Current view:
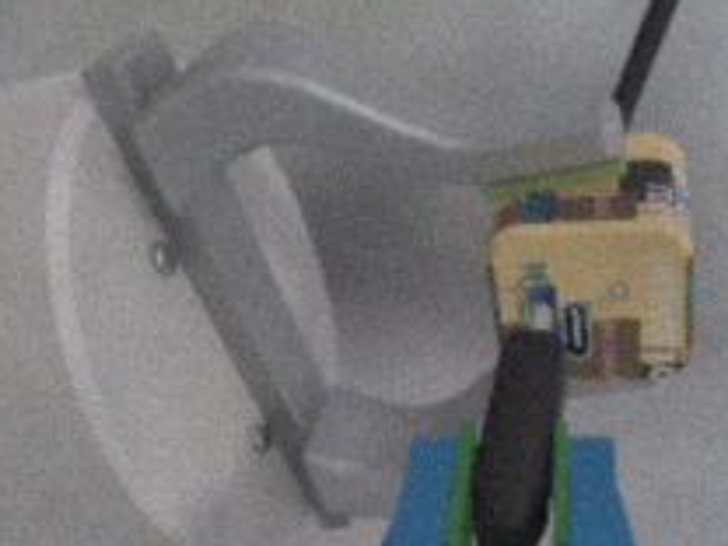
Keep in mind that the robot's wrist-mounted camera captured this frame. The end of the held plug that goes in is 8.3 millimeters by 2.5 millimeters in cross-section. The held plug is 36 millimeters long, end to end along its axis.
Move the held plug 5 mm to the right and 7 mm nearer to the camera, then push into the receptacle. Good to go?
Not yet. That move goes the wrong way. Swing the held plug's tail end 2.1° to the right and 6.5° nearer to the camera, pivoting on its tip. Turn it 4.9° anticlockwise, as seen from its tail end. Shift the held plug 5 mm to the right and 7 mm further from the camera. Then slide it straight in.
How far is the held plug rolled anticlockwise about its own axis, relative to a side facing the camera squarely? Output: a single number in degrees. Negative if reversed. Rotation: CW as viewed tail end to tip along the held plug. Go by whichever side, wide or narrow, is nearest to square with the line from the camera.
+8.4
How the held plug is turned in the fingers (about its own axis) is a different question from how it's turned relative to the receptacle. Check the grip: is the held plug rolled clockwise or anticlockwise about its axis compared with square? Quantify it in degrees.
clockwise, 0.5°
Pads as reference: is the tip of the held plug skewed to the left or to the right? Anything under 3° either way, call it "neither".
right
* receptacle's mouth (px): (576, 330)
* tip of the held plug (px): (541, 328)
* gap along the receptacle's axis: 10 mm
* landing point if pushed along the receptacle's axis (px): (546, 287)
